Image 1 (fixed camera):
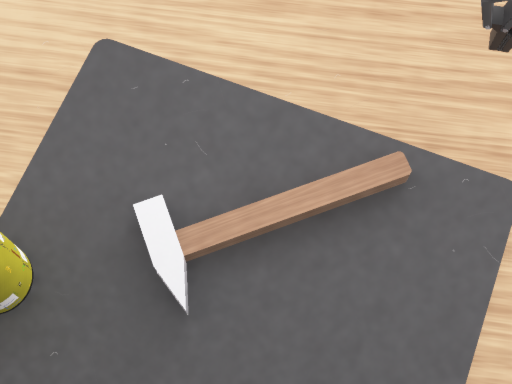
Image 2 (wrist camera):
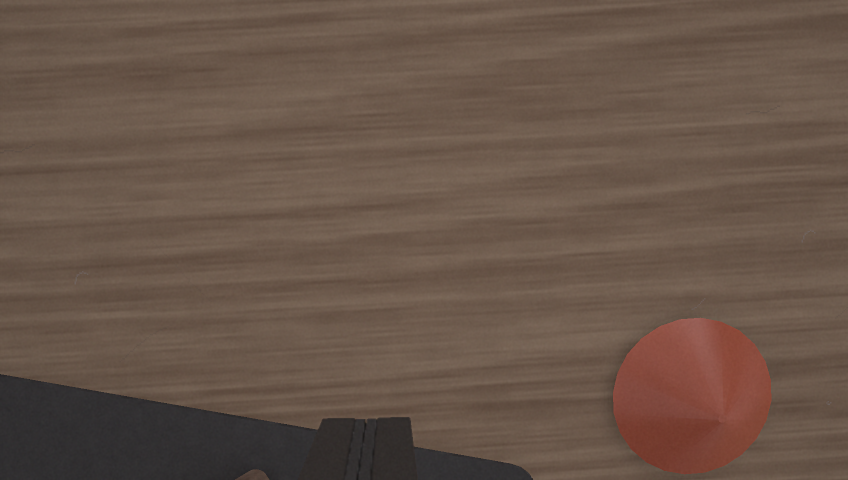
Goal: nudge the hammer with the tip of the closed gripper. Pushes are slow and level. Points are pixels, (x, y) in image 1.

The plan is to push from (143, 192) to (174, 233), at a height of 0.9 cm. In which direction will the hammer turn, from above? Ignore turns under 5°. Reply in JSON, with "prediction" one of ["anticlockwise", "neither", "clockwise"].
{"prediction": "neither"}
